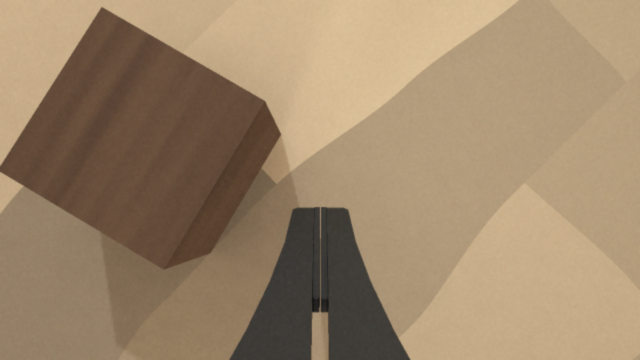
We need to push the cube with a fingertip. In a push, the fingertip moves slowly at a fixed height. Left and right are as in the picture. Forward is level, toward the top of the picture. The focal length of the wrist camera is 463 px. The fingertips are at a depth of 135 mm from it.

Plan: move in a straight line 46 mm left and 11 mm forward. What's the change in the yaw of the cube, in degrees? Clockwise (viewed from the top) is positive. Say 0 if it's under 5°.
24

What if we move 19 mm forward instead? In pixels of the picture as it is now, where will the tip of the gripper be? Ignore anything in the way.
[320, 148]

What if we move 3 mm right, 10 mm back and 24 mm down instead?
[330, 244]

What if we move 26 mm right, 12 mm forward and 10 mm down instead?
[402, 174]

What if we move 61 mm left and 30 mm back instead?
[107, 316]

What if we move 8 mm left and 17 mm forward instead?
[291, 155]
